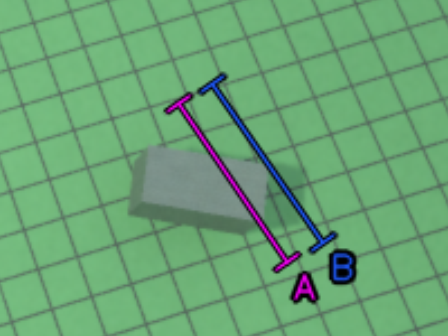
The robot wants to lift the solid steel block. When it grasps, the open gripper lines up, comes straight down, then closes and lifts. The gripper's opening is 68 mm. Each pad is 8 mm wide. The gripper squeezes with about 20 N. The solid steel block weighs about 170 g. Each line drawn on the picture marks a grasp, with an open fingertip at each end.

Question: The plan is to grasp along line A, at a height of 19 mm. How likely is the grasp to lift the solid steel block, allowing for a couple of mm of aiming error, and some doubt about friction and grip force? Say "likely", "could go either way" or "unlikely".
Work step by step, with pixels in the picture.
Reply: Open fingertips: (178, 103) and (287, 262)
Way in: clear.
The fingers overlap it by 5 mm from their tips.
Width at the pads: 29 mm
Once gripped, the pads press on it about 10° from head-on.
Weight: about 170 g
Center of mass: (195, 190), 13 mm horizontally from the middle of where it's gripped
The pads can hold that.
Answer: likely
